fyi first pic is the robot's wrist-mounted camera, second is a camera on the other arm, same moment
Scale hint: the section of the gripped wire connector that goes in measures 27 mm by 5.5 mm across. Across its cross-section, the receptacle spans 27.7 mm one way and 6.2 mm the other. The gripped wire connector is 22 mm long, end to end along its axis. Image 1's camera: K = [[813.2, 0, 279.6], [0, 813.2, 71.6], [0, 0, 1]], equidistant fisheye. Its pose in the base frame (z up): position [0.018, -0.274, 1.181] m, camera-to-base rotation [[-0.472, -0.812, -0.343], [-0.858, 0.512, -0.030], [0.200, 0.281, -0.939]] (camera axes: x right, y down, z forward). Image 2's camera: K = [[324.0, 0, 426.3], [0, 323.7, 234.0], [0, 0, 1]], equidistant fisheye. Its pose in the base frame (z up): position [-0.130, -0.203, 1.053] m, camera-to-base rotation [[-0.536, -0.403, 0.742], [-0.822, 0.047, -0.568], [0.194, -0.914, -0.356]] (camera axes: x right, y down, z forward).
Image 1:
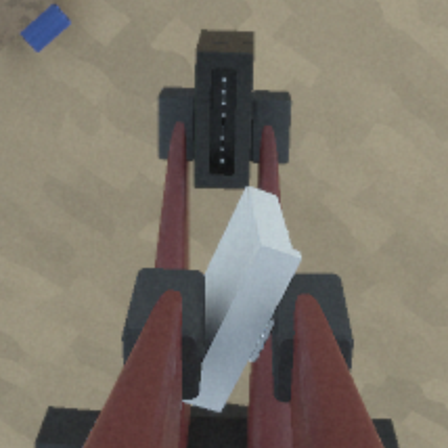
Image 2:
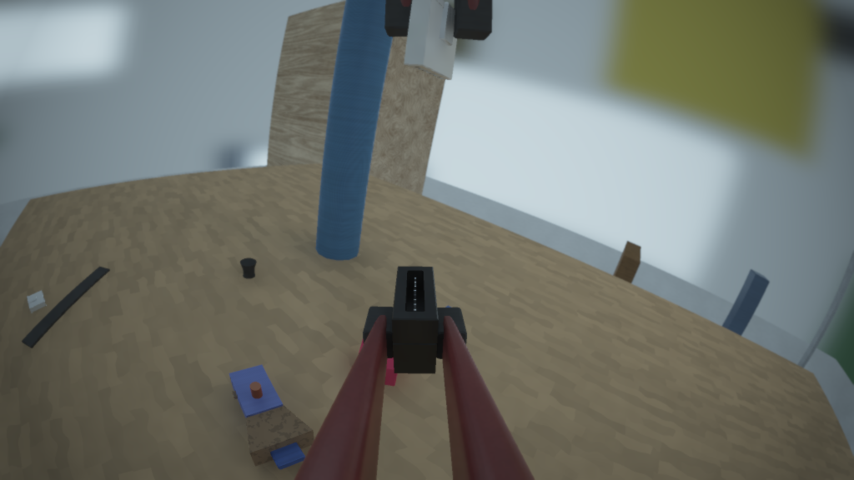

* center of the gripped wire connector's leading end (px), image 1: [229, 259]
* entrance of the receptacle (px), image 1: [222, 122]
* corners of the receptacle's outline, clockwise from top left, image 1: [211, 67], [237, 68], [234, 175], [209, 174]
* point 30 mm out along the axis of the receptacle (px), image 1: [217, 170]
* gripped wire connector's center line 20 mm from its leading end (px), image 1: [238, 328]
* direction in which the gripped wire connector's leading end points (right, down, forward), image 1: [-0.12, -0.28, 0.95]
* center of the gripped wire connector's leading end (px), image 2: [430, 73]
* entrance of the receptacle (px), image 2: [415, 288]
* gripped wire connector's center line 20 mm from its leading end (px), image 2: [438, 11]
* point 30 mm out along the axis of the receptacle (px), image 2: [416, 204]
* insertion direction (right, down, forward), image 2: [-0.03, 0.93, 0.36]
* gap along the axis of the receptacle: 70.3 mm
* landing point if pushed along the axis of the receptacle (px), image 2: [424, 287]
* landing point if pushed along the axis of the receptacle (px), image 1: [236, 119]

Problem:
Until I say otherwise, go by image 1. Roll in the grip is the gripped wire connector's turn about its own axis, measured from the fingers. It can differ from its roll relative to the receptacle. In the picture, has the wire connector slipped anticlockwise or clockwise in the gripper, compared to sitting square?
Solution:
clockwise

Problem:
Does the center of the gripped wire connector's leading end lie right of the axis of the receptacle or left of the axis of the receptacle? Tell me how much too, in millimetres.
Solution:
right, 3.3 mm

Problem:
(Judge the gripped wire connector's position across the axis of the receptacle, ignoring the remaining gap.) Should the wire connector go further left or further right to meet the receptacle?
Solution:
left

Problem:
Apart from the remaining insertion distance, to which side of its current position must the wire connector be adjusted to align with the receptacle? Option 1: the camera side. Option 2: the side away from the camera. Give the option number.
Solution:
2

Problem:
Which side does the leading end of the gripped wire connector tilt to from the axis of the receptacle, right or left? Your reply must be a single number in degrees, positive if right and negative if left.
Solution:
-5

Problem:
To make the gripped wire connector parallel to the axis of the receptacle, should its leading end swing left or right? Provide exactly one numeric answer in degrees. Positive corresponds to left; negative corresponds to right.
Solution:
-5

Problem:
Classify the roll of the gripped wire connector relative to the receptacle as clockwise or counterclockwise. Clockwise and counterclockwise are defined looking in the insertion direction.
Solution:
clockwise

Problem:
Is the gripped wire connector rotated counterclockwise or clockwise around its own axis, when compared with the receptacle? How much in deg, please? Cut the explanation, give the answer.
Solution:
clockwise, 22°

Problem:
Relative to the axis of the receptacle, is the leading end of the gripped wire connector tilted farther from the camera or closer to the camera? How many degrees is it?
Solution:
0°

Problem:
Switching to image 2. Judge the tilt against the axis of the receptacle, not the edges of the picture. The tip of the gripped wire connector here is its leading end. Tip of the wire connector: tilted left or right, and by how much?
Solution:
Left by 5°

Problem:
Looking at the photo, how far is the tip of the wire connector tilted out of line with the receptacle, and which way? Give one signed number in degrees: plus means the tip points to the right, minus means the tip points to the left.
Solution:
-5°
